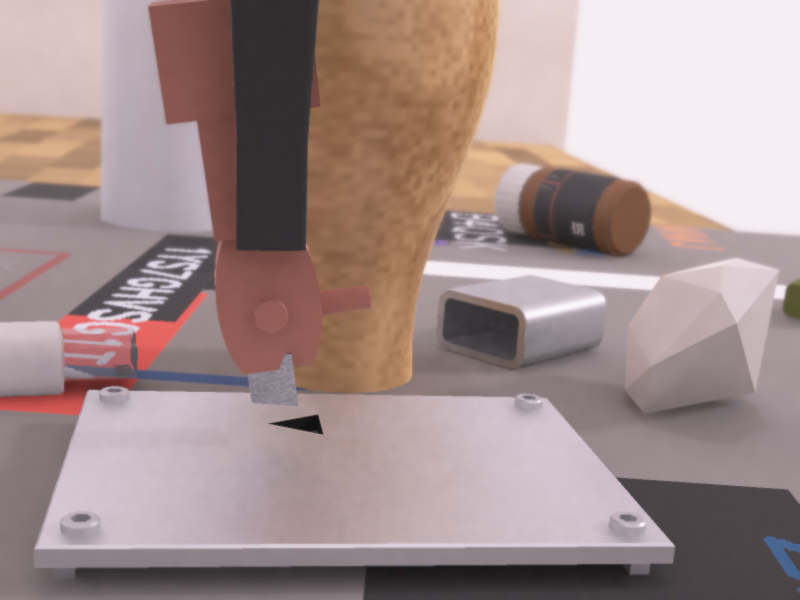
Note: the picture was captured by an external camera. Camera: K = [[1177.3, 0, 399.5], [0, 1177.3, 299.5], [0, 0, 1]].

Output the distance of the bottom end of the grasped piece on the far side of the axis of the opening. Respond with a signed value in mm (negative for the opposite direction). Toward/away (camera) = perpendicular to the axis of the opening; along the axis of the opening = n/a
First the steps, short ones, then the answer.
Bottom at [281, 398], opening at [303, 424]
Gap along the axis ≈ 6.5 mm
Pushed straight in, it lands at [280, 434]
Its miss has a component of 11.2 px toward the camera
Scale that way ≈ 1.88 px/mm
Offset = 11.2 / 1.88 = 6.0 mm
=> -6.0
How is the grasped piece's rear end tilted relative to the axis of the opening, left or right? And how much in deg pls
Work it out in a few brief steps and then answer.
Bottom at [281, 398]
50 mm back along its center line: [243, 113]
If it were straight, that would be at [295, 110]
The difference has a component of 50.7 px left
At about 6.16 px/mm, that's 50.7 / 6.16 = 8.2 mm
Its rear end leans asin(8.2 / 50) = 9° that way, so its bottom points right
=> left, 9 degrees
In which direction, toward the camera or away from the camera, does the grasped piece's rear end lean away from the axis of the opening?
toward
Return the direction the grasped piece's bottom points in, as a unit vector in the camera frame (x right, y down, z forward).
[0.09, 0.95, 0.31]
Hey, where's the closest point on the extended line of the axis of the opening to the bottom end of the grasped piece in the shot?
[304, 389]
